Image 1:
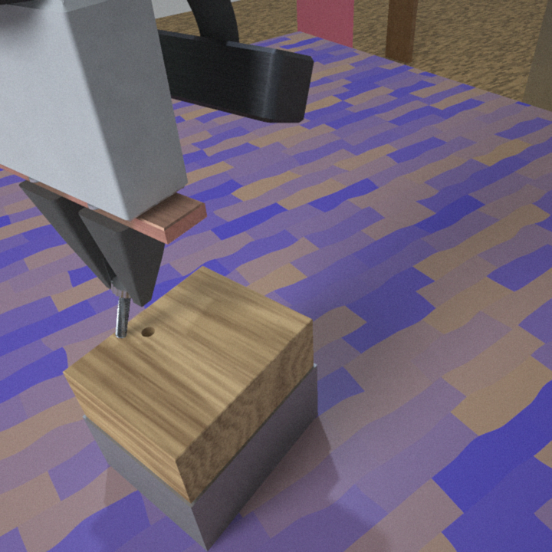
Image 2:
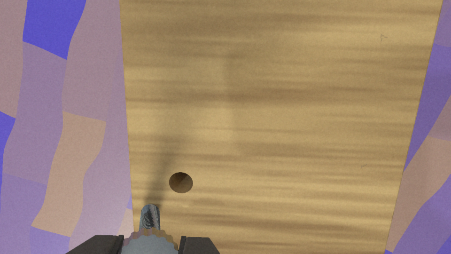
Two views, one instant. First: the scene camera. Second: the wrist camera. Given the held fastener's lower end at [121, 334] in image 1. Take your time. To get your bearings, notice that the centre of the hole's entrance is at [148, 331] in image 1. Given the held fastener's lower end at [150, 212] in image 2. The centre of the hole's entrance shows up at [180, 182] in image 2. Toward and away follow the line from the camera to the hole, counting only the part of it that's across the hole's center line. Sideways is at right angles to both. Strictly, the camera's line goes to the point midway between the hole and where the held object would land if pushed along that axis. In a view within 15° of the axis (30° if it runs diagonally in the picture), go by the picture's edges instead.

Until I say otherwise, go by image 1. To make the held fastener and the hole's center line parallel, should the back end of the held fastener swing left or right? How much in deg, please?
left, 19 deg
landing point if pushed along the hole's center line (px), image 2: [150, 210]
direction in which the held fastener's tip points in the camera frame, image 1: [-0.25, 0.79, 0.55]
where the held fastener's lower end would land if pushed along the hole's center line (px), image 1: [121, 336]
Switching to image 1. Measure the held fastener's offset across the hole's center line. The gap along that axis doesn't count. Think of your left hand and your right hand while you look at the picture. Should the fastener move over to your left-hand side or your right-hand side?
It should move over to the right-hand side.
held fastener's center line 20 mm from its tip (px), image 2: [149, 243]
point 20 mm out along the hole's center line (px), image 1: [137, 299]
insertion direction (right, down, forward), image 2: [0.01, -0.37, 0.93]
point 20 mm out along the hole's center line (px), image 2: [169, 230]
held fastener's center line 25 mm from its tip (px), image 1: [125, 291]
